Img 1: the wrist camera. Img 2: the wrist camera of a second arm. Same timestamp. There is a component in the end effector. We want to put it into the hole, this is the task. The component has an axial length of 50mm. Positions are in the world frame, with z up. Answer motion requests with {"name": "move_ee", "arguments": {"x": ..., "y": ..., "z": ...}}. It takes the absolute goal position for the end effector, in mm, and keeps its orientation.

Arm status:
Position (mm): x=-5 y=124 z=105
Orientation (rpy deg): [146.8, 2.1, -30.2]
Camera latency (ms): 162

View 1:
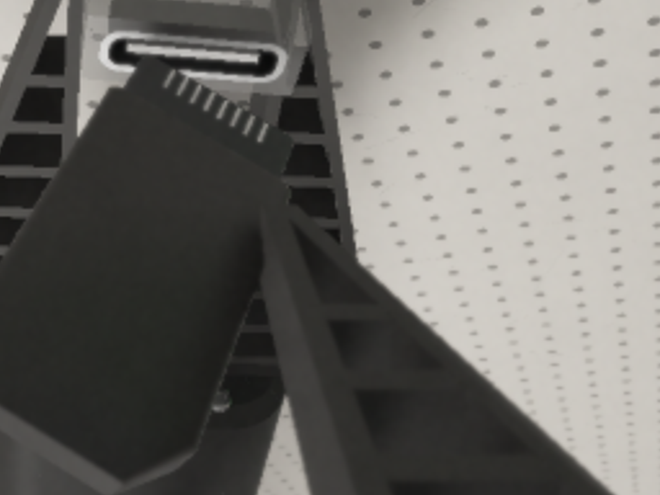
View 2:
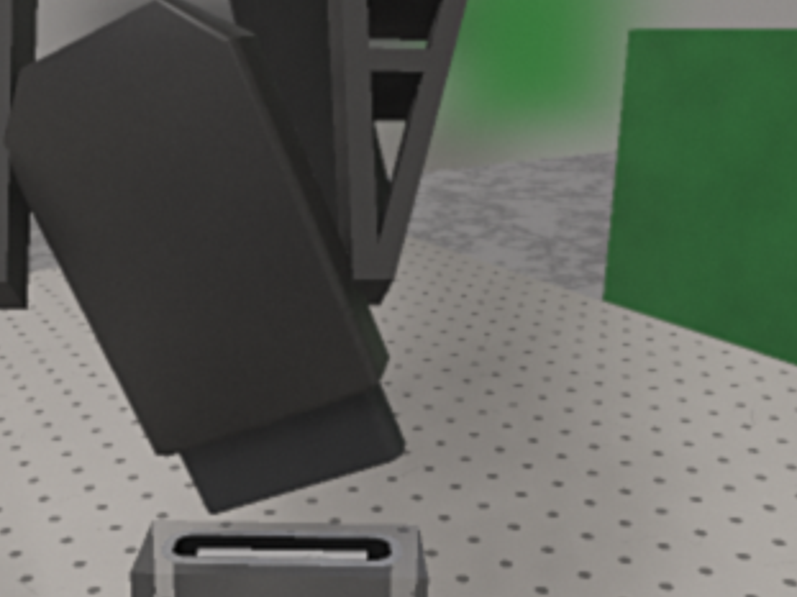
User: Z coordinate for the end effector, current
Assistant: 105 mm
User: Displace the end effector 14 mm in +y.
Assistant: {"name": "move_ee", "arguments": {"x": -5, "y": 138, "z": 105}}
